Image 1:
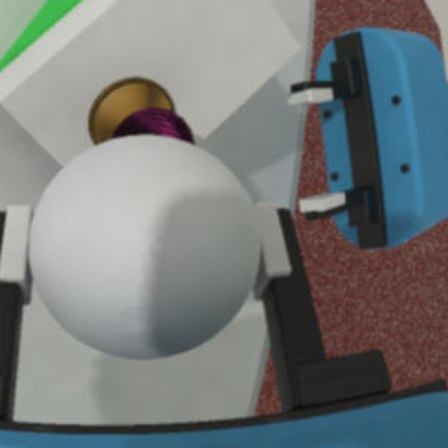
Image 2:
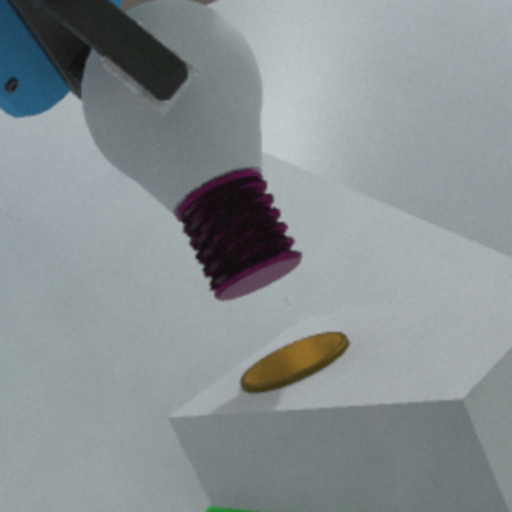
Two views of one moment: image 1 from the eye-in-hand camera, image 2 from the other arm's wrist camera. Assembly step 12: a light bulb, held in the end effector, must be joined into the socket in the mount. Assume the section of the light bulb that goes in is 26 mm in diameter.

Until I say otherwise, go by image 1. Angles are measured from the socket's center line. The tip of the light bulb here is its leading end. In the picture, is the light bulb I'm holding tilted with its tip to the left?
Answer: No

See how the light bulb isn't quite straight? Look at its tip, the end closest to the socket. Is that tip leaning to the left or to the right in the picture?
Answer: Right

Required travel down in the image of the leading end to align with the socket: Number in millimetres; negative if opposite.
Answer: 0.9
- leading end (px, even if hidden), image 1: (153, 145)
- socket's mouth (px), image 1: (133, 122)
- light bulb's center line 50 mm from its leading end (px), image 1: (146, 232)
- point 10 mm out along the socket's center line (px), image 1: (142, 132)
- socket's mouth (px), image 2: (291, 358)
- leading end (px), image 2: (259, 280)
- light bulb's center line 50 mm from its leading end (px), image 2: (181, 116)
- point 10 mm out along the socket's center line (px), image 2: (276, 324)
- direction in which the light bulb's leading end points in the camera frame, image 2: [0.41, 0.90, -0.16]
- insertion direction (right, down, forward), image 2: [0.43, 0.88, 0.19]
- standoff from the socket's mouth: 22.5 mm
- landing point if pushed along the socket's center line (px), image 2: (294, 356)
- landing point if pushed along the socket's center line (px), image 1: (132, 119)
